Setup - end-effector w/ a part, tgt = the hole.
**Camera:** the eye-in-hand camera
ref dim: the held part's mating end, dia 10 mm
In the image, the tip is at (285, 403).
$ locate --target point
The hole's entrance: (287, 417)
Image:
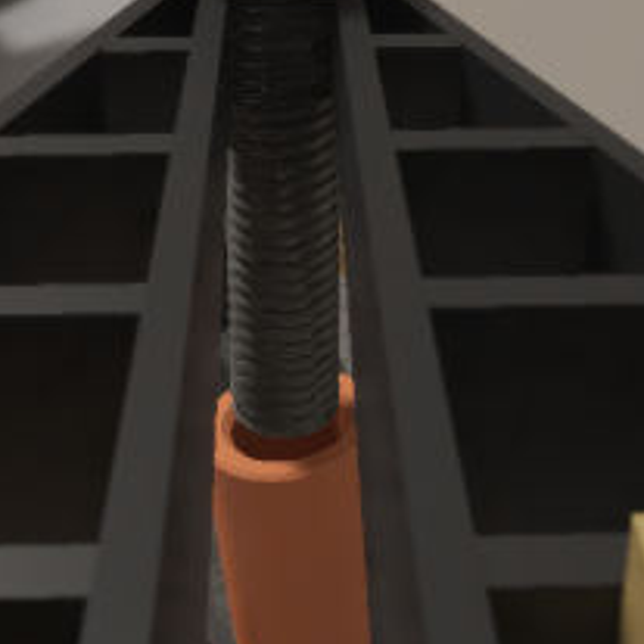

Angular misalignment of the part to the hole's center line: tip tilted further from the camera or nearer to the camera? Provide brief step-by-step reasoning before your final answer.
If it were straight, the part would be seen about 55° from end-on
It's seen about 50° from end-on
Its rear end leans 55 - 50 = 5° nearer to the camera, so its tip points further from the camera
So: Further

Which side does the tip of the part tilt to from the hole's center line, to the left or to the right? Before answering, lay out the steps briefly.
Tip at (285, 403)
30 mm back along its center line: (281, 107)
If it were straight, that would be at (236, 95)
The difference has a component of 42.3 px to the right
At about 12.08 px/mm, that's 42.3 / 12.08 = 3.5 mm
Its rear end leans asin(3.5 / 30) = 7° that way, so its tip points to the left
So: Left

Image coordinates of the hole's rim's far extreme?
(282, 383)

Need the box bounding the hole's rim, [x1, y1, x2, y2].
[229, 381, 345, 456]

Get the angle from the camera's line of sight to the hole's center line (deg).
55 degrees

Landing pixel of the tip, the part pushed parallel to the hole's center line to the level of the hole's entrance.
(287, 417)
